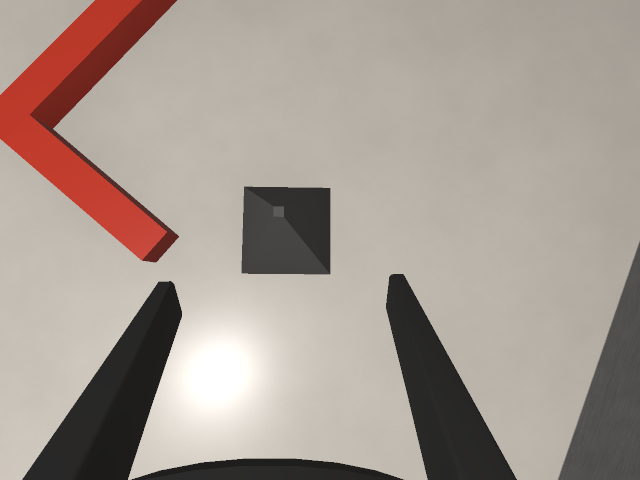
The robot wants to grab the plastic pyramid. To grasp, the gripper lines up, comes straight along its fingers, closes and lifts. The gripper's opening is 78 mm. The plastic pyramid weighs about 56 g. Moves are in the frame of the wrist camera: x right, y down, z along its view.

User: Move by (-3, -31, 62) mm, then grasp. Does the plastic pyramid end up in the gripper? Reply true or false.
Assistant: true
